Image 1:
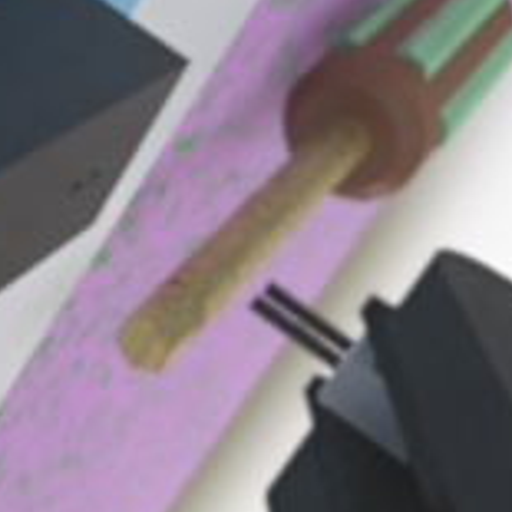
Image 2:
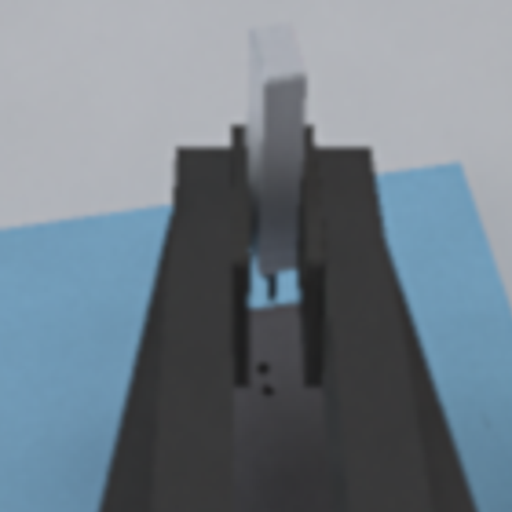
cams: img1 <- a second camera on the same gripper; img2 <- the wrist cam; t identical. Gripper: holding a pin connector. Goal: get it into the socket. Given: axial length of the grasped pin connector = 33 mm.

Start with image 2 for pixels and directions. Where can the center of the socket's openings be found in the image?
[265, 379]

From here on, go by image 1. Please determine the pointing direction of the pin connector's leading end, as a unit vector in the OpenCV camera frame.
[-0.79, -0.57, 0.21]

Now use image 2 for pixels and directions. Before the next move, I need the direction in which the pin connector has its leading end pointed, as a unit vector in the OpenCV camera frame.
[0.00, 0.63, 0.77]

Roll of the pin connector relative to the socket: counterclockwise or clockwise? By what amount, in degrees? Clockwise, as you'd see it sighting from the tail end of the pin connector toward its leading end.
Unclear from this view: probably between 19.0° clockwise and 10.0° counterclockwise. A closer look or another angle would help.

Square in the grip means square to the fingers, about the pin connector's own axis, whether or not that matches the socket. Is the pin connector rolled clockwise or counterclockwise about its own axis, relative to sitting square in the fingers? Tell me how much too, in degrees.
Hard to tell from this view: probably between 11.0° clockwise and 17.0° counterclockwise. A closer look or another angle would help.

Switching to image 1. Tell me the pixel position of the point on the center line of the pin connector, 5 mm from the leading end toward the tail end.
[329, 344]

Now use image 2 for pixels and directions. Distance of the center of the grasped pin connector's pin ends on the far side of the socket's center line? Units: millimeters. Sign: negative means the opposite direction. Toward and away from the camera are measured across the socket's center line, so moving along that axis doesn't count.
2.7

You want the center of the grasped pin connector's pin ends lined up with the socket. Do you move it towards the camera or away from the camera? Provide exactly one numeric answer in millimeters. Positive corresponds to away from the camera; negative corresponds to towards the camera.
-2.7

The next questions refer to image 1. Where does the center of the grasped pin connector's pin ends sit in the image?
[259, 293]

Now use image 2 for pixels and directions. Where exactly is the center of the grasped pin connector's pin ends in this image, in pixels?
[269, 286]

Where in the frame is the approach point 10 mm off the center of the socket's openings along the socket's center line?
[267, 321]

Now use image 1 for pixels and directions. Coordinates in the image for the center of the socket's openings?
[86, 181]

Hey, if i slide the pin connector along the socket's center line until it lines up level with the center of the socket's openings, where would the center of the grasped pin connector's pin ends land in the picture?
[99, 177]

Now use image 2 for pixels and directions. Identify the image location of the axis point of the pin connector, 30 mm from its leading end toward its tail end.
[277, 76]

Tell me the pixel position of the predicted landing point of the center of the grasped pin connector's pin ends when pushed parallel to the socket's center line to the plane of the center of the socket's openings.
[266, 355]
